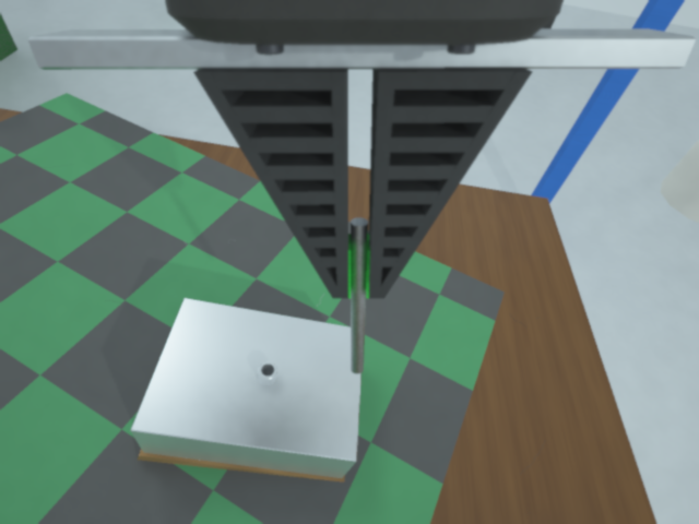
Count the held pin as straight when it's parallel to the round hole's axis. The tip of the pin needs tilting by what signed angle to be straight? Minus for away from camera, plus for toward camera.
-13.1°
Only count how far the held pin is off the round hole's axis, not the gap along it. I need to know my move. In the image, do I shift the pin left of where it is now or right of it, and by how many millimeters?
Left of it, 34 mm
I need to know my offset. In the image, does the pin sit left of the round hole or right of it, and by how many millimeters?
Right of it, 34 mm
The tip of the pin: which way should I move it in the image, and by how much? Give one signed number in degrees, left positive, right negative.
14.9°
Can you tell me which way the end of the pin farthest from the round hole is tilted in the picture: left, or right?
Left
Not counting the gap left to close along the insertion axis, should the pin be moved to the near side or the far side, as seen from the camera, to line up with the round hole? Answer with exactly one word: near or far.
far
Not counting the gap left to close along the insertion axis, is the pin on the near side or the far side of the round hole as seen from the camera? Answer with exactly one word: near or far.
near
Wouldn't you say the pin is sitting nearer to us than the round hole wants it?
Yes
